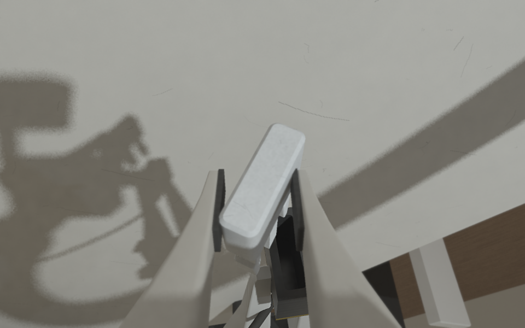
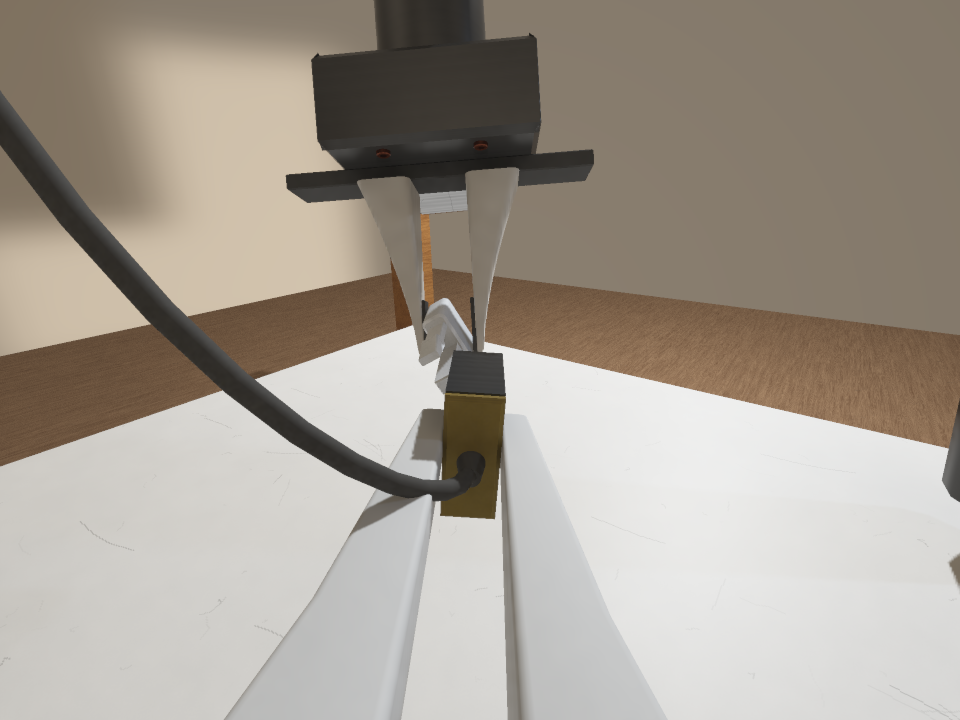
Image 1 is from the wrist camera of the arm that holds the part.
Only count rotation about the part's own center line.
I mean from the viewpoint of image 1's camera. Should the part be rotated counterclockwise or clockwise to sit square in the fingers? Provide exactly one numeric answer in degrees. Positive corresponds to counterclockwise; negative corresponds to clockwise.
26
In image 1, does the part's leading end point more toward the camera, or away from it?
Away
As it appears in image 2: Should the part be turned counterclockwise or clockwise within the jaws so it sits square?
Clockwise
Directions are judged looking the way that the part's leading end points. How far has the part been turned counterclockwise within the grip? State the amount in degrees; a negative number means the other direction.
-26
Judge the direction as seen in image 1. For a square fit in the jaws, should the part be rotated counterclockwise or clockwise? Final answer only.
Counterclockwise
